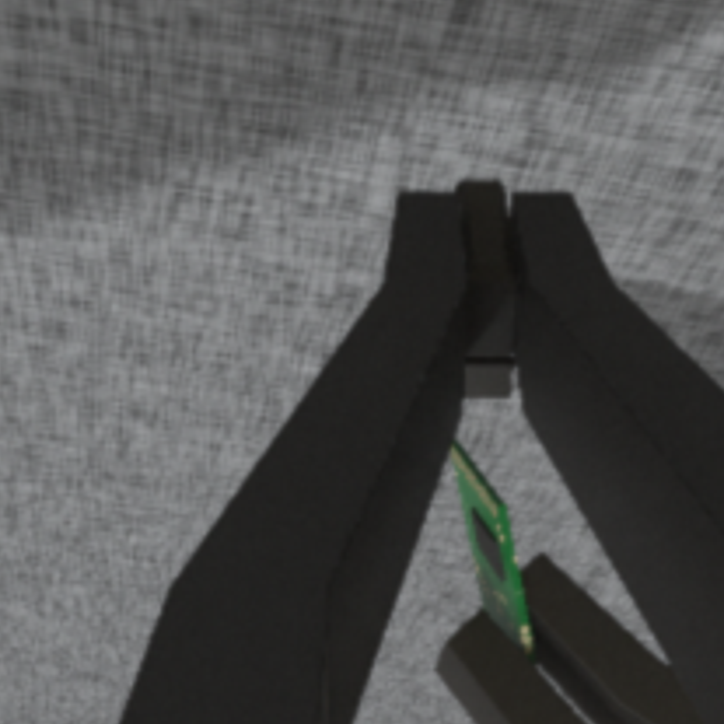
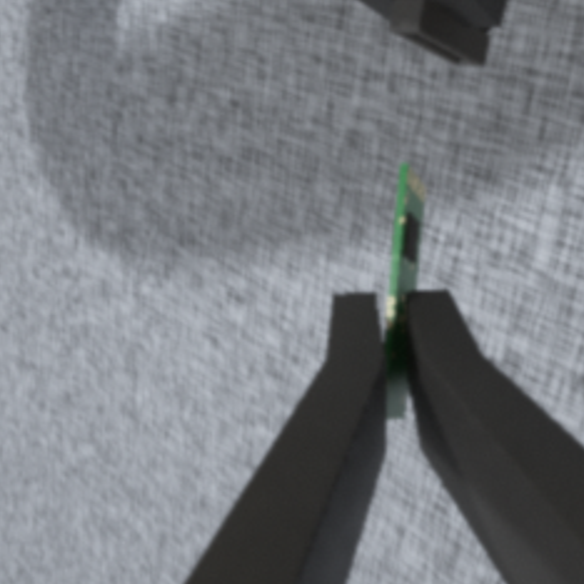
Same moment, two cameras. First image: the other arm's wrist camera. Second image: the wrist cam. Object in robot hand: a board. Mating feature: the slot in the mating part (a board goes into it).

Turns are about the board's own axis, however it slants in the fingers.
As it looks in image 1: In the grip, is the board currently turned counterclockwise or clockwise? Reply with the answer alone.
Clockwise
